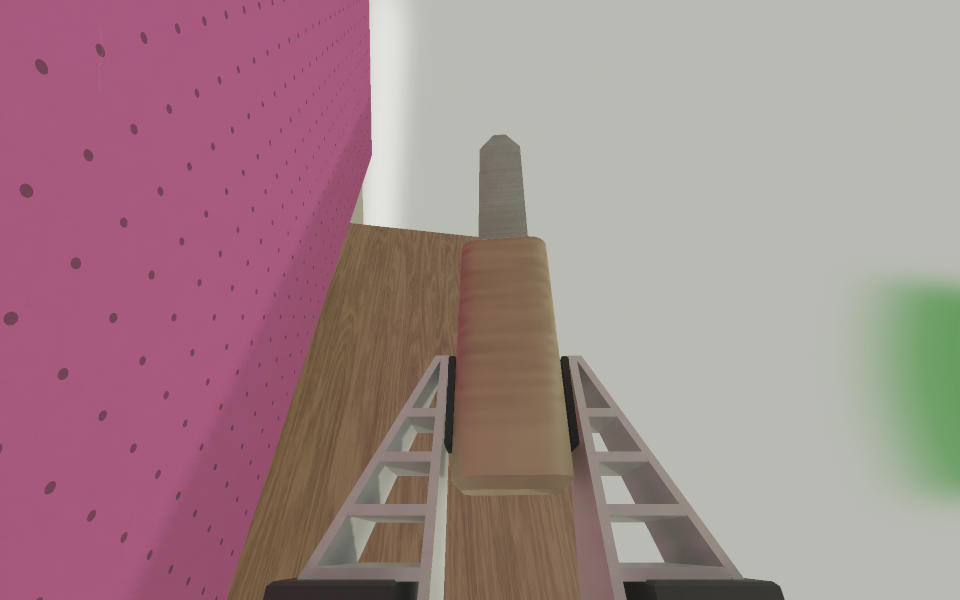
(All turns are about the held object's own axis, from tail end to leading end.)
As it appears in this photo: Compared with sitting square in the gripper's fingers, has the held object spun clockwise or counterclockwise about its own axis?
counterclockwise
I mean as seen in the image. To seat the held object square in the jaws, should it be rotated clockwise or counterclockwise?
clockwise
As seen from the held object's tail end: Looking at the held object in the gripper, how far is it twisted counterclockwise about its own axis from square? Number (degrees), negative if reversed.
+5.4
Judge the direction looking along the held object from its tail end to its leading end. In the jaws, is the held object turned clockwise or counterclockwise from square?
counterclockwise
